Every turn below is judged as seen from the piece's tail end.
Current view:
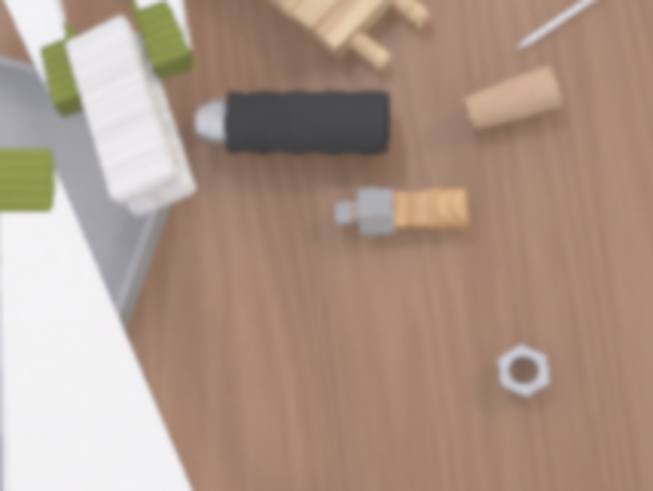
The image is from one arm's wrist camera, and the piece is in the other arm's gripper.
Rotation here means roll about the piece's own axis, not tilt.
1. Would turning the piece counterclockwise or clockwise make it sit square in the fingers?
counterclockwise
